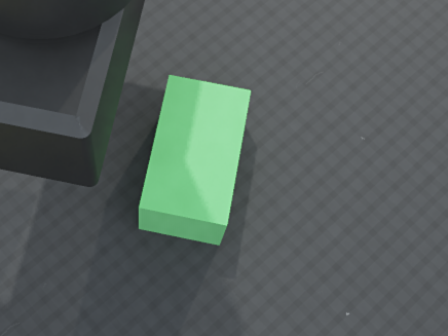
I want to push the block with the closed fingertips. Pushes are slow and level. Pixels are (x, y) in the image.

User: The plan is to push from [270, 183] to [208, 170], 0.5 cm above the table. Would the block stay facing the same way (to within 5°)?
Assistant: Yes
